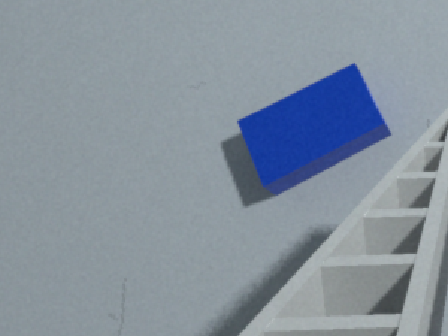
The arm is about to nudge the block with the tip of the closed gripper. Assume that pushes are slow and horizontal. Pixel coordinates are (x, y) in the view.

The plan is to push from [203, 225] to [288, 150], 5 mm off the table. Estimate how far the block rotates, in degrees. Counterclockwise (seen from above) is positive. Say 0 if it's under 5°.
0
